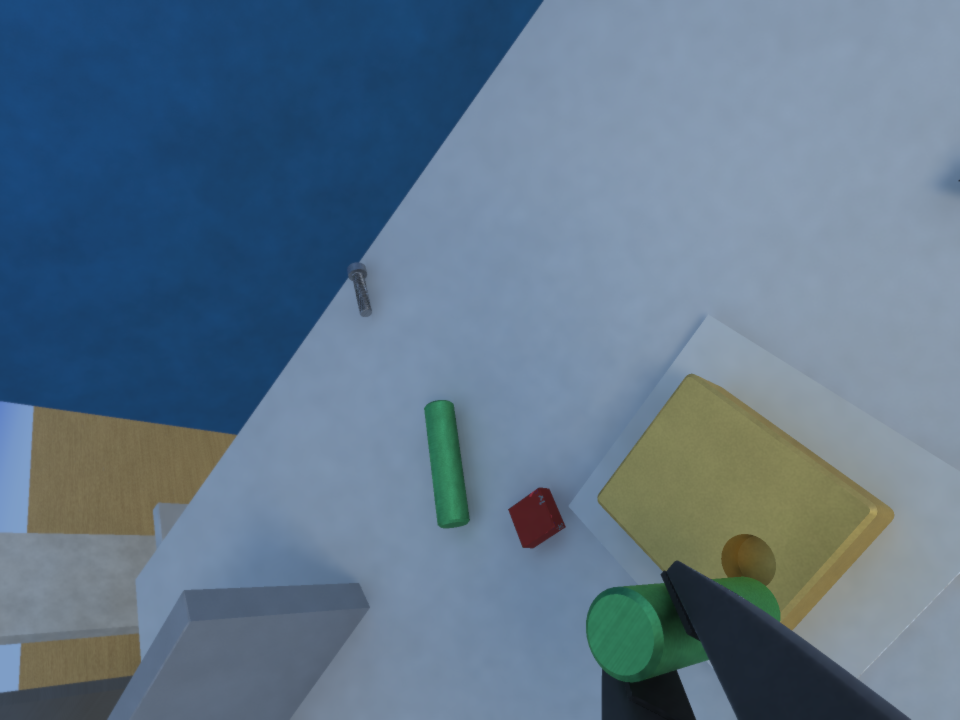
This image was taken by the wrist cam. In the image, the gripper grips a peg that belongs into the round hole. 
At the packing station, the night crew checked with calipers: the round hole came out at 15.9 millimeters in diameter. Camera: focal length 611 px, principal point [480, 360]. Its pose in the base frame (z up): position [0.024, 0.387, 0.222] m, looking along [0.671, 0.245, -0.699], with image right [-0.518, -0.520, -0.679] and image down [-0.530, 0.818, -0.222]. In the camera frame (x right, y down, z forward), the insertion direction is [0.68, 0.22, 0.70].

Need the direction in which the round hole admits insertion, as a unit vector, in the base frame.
[0.00, 0.00, -1.00]
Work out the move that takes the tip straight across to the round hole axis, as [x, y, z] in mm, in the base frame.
[14.3, -1.4, 0.0]
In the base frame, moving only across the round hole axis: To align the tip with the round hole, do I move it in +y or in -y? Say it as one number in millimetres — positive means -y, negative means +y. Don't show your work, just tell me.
1
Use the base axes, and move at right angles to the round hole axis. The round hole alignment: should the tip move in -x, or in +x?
+x
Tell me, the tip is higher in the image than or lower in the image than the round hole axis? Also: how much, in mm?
Lower, 12 mm
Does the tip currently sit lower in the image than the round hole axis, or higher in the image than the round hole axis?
Lower
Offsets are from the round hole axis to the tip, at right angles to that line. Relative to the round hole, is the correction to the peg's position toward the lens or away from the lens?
Away from the lens
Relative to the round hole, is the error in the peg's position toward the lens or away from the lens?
Toward the lens
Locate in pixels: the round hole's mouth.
[747, 561]
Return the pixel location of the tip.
[748, 609]
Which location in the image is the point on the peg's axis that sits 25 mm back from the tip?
[707, 617]
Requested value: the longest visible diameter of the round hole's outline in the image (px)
59 px
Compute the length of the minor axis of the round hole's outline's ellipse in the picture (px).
51 px
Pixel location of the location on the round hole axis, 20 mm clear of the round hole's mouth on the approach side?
[720, 562]
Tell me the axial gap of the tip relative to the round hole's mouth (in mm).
28 mm
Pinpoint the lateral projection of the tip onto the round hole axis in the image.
[708, 562]
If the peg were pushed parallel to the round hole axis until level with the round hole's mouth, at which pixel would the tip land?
[785, 603]
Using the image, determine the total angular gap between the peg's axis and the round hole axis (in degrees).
0 deg
